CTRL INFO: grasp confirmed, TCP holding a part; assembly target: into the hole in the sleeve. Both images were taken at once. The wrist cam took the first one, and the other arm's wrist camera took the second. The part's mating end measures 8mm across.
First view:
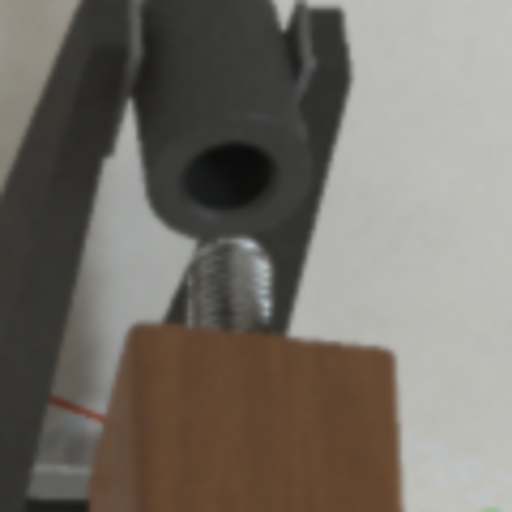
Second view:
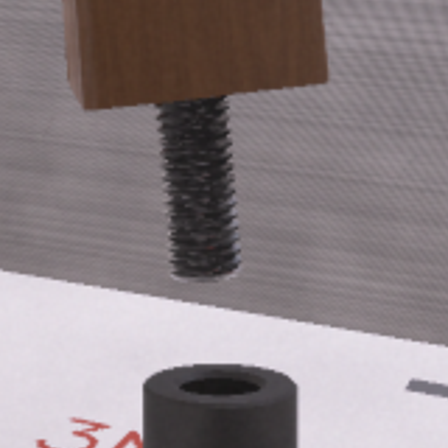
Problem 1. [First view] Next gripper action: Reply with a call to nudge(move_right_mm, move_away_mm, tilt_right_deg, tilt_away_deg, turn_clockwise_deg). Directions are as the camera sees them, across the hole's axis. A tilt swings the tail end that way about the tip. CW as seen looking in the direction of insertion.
nudge(1.5, 0.3, 5, -1, 0)
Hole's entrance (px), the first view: (228, 182)
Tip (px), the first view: (229, 265)
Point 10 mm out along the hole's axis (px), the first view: (241, 249)
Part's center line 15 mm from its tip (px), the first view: (234, 379)
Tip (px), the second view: (206, 273)
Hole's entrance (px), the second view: (219, 382)
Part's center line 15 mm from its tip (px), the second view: (194, 136)
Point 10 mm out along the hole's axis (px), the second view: (219, 293)
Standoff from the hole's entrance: 12.3 mm
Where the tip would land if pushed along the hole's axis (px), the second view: (206, 383)
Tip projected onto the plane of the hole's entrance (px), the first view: (214, 182)
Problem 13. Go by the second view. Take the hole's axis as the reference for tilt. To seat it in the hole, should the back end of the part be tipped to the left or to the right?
right
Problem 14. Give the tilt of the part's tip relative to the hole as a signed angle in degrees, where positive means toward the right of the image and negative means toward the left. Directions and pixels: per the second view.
+4°
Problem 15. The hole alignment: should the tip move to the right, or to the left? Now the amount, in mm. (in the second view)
Right, 1.4 mm
